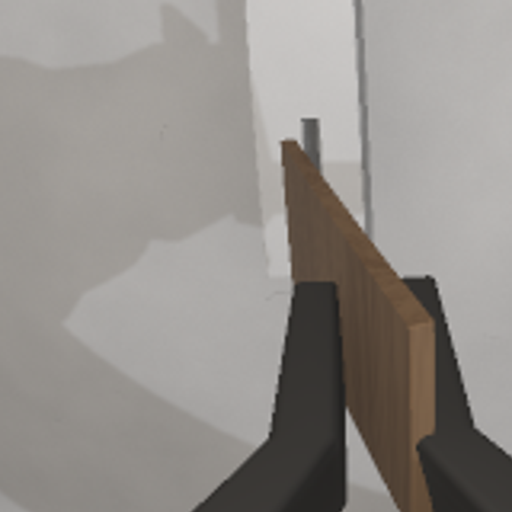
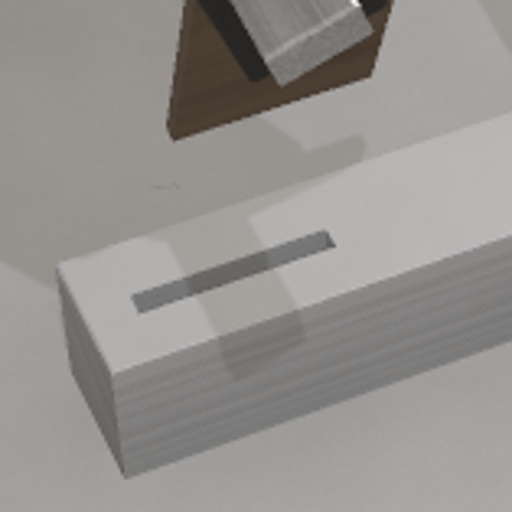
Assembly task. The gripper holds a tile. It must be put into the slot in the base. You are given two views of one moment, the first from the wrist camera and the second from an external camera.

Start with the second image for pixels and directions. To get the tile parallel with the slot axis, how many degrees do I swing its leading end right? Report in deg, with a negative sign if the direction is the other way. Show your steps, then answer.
Leading end at [269, 102]
10 mm back along its center line: [276, 72]
If it were straight, that would be at [266, 53]
The difference has a component of 8.0 px right
At about 6.9 px/mm, that's 8.0 / 6.9 = 1.2 mm
Its rear end leans asin(1.2 / 10) = 7° that way, so its leading end points left
So: 7
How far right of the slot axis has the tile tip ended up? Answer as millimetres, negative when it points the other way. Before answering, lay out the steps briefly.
Leading end at [269, 102], slot at [233, 271]
Gap along the axis ≈ 35.4 mm
Pushed straight in, it lands at [278, 260]
Its miss has a component of 45.2 px right
Scale that way ≈ 6.36 px/mm
Offset = 45.2 / 6.36 = 7.1 mm
So: 7.1
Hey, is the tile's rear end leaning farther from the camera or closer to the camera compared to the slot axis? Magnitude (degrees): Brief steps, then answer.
If it were straight, the tile would be seen about 45° from end-on
It's seen about 26° from end-on
Its rear end leans 45 - 26 = 19° closer to the camera, so its leading end points farther from the camera
So: 19° closer
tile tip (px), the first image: [293, 220]
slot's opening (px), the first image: [314, 186]
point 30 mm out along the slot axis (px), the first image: [295, 242]
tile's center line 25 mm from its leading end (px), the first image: [328, 283]
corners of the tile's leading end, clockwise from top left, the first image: [280, 140], [294, 138], [306, 293], [293, 295]
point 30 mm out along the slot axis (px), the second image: [223, 137]
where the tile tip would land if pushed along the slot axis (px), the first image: [317, 157]
